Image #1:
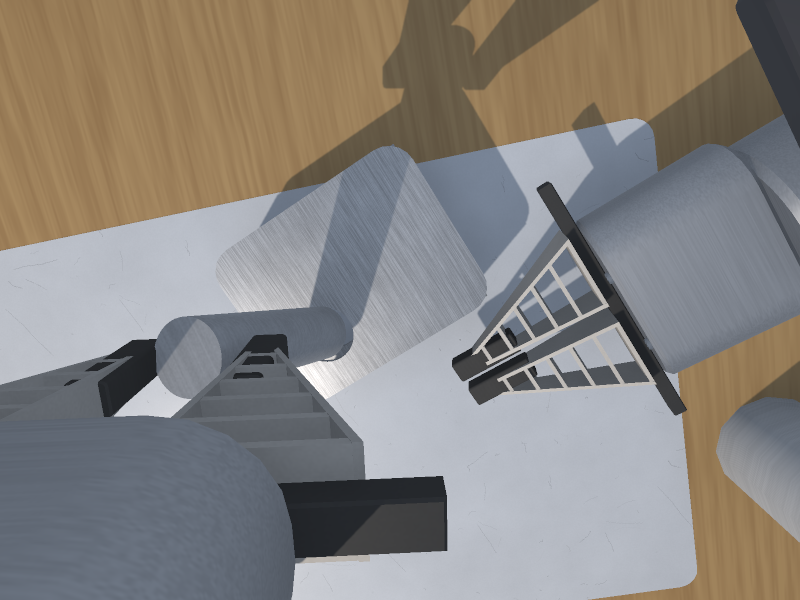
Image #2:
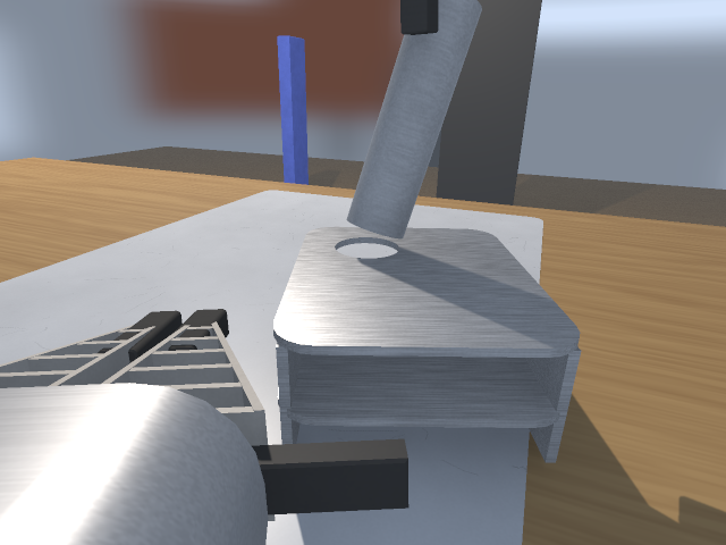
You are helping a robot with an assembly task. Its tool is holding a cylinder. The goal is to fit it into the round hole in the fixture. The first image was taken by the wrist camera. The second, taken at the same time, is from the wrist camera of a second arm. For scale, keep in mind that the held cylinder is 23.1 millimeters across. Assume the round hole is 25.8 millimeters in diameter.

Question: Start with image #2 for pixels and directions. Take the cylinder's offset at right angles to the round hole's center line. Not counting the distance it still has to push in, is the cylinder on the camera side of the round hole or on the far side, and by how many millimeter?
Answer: On the camera side, 2 mm.
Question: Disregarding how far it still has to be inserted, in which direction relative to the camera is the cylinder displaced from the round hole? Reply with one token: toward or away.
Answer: toward
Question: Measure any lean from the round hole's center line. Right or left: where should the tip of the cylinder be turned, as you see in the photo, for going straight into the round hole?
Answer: right
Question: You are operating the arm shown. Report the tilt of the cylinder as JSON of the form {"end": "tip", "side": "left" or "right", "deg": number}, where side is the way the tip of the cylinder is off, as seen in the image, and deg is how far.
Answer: {"end": "tip", "side": "left", "deg": 17}
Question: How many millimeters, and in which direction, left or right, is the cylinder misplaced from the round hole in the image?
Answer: 3 mm, right
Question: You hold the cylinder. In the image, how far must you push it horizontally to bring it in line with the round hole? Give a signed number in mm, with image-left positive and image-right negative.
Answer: +3 mm
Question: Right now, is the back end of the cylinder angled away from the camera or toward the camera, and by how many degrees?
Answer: Away from the camera, 8 degrees
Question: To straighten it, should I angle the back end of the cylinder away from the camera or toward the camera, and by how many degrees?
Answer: Toward the camera, 8 degrees
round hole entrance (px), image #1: [325, 334]
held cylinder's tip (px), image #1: [321, 332]
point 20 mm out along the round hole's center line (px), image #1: [316, 347]
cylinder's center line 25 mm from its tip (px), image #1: [293, 337]
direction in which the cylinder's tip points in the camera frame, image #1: [0.31, -0.01, 0.95]
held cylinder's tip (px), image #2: [374, 228]
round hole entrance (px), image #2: [367, 247]
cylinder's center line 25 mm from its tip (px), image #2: [395, 165]
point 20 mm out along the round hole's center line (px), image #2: [368, 197]
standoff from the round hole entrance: 8 mm
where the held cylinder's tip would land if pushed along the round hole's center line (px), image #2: [374, 248]
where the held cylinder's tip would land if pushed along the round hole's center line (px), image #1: [325, 327]
